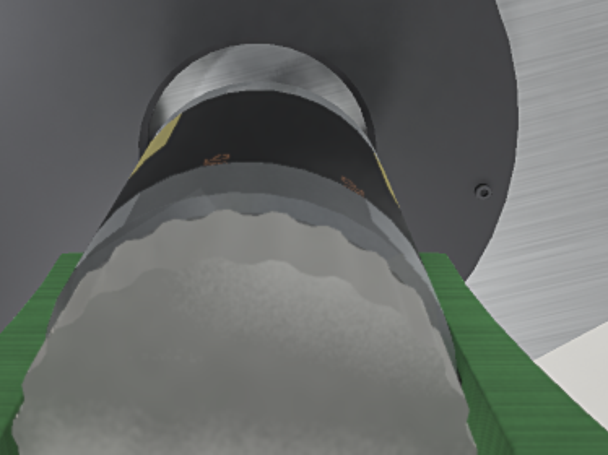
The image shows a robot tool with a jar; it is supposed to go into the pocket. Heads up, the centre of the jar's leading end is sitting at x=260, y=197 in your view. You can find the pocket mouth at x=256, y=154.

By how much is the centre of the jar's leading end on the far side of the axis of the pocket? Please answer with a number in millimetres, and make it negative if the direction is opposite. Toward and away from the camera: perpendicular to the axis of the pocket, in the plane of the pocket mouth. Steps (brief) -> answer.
Leading end at x=260, y=197, pocket at x=256, y=154
Gap along the axis ≈ 21.4 mm
Pushed straight in, it lands at x=261, y=164
Its miss has a component of 10.3 px further from the camera
Scale that way ≈ 3.24 px/mm
Offset = 10.3 / 3.24 = 3.2 mm
So: 3.2

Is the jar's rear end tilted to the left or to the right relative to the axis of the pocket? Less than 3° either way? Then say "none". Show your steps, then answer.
Leading end at x=260, y=197
50 mm back along its center line: x=251, y=327
If it were straight, that would be at x=258, y=327
The difference has a component of 7.5 px to the left
At about 5.79 px/mm, that's 7.5 / 5.79 = 1.3 mm
Its rear end leans asin(1.3 / 50) = 1° that way, so its leading end points to the right
So: none

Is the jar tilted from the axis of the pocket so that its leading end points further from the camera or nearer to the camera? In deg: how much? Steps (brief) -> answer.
Leading end at x=260, y=197
50 mm back along its center line: x=251, y=327
If it were straight, that would be at x=258, y=327
The difference has a component of 0.0 px nearer to the camera
At about 5.08 px/mm, that's 0.0 / 5.08 = 0.0 mm
Its rear end leans asin(0.0 / 50) = 0° that way
So: 0°
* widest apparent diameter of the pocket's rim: 224 px
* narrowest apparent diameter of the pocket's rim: 209 px
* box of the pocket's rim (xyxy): [145, 44, 368, 255]
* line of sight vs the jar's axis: 26°
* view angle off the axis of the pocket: 22°
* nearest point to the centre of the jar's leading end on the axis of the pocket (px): x=255, y=186
